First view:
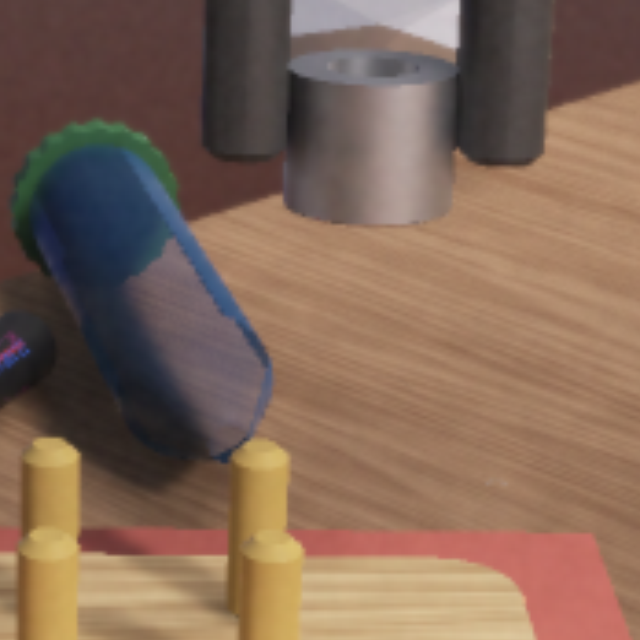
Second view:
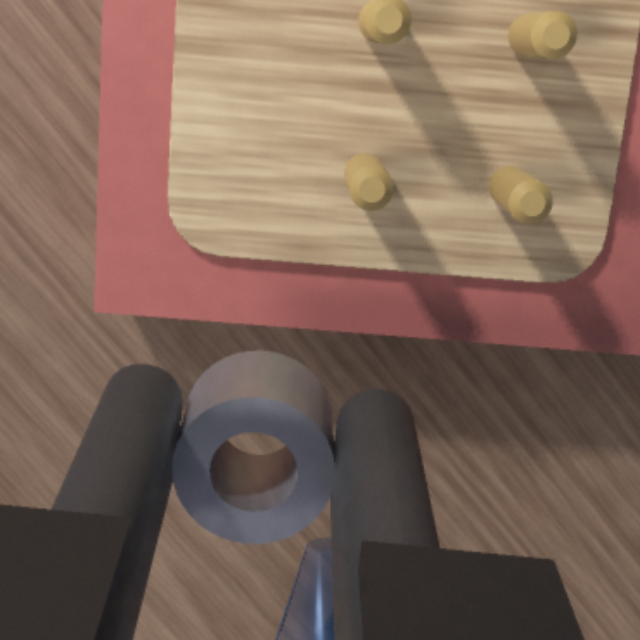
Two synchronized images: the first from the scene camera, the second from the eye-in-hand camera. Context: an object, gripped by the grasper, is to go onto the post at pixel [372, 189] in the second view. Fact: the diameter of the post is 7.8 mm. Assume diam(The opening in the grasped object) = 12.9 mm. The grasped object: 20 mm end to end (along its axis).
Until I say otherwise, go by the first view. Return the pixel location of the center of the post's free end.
(260, 445)
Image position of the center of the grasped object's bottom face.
(366, 205)
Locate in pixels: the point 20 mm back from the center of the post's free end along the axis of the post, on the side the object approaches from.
(265, 306)
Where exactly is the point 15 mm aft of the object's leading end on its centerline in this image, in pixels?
(371, 101)
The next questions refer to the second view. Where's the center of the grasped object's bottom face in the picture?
(259, 418)
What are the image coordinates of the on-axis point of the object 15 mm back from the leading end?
(255, 458)
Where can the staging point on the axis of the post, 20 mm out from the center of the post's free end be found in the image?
(379, 206)
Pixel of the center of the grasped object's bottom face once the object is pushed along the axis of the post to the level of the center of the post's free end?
(263, 379)
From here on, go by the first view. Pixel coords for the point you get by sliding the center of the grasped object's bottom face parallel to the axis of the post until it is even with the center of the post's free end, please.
(359, 346)
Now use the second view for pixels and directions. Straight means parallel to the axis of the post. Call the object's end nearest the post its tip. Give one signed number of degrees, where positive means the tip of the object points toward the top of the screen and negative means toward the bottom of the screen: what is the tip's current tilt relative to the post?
4
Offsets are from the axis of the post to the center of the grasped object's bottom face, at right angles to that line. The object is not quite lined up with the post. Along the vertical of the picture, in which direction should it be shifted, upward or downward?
Upward
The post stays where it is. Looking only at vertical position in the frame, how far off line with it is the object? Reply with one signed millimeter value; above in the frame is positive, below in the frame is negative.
-34.2 mm
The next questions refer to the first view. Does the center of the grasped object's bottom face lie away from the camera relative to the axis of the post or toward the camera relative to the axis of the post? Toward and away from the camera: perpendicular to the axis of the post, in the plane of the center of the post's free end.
away
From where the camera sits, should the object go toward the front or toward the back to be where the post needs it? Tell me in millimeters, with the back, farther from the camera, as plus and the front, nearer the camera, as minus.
-37.1 mm
